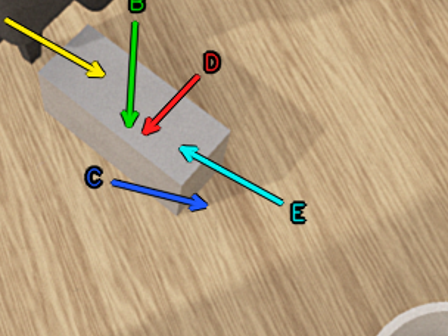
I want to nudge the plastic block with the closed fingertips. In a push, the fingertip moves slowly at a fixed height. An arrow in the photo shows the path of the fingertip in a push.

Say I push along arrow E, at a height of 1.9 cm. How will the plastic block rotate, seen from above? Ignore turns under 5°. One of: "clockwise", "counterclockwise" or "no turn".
no turn
